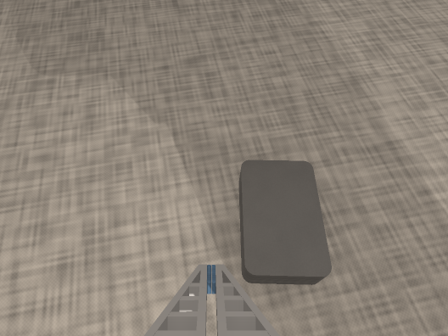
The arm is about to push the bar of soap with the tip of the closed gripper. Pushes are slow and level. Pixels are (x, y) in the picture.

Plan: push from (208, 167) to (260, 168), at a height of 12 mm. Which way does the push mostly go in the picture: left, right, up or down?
right

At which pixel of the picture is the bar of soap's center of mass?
(278, 218)

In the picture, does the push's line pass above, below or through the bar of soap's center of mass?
Above it

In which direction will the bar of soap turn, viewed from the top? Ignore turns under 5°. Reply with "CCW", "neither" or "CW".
CW
